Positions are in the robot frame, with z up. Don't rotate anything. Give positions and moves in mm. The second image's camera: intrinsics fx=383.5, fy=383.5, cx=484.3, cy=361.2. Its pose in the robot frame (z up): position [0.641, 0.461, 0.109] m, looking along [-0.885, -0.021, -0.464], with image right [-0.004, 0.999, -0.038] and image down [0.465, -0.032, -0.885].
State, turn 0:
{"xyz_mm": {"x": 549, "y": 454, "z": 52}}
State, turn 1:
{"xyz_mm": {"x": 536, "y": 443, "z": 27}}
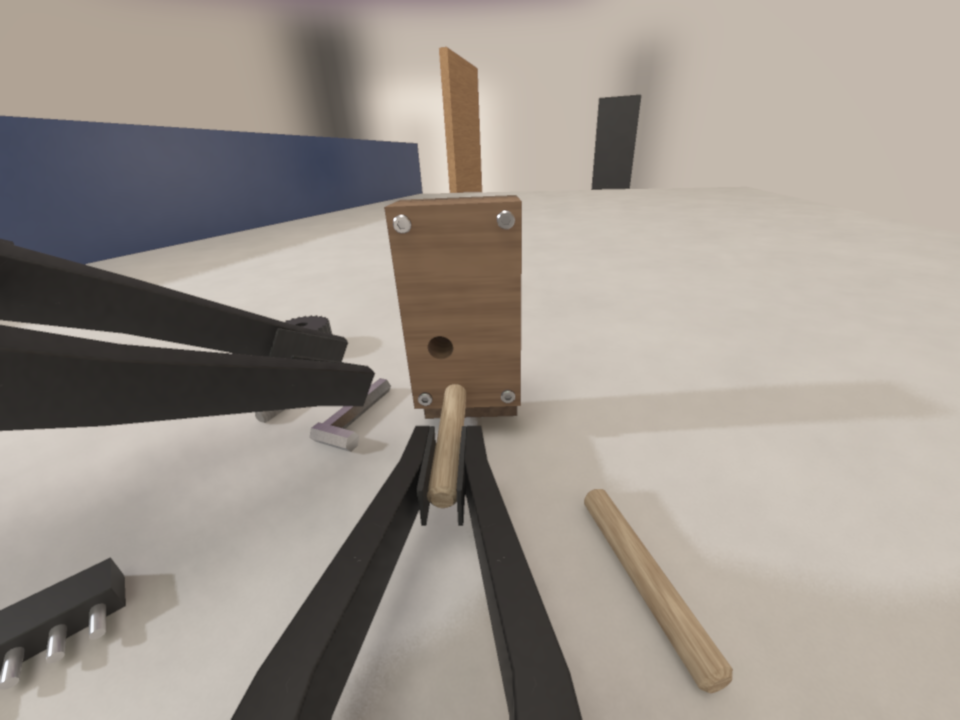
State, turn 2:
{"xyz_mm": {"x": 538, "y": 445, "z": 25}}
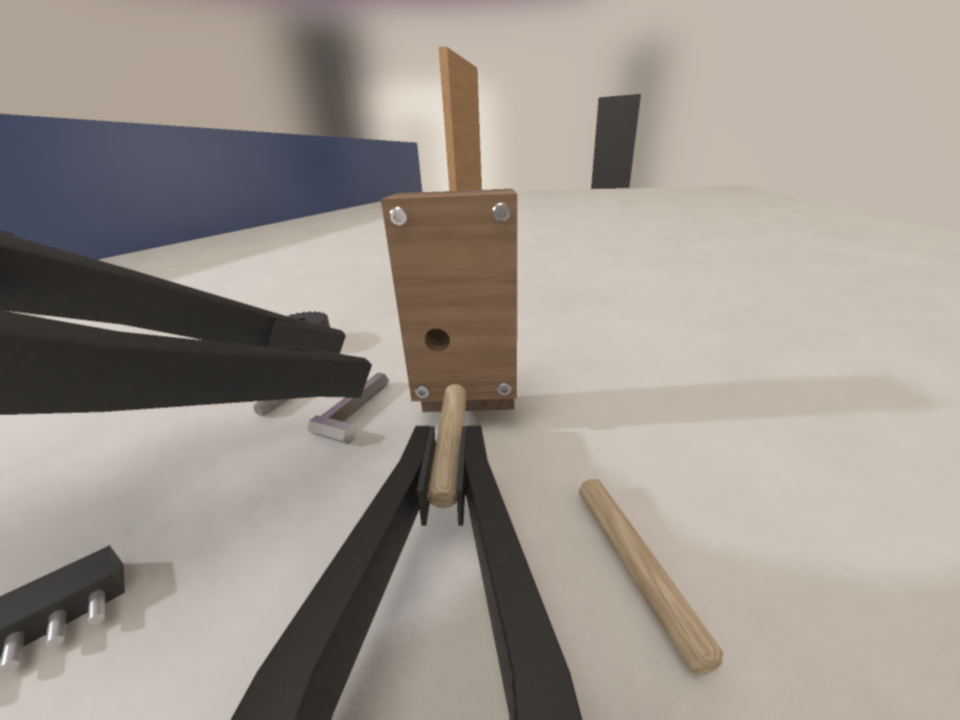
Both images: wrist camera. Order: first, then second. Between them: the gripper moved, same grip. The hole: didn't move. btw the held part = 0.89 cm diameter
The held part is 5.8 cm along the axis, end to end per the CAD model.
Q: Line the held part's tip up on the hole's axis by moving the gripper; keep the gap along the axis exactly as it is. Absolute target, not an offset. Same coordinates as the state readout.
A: {"x": 538, "y": 439, "z": 48}
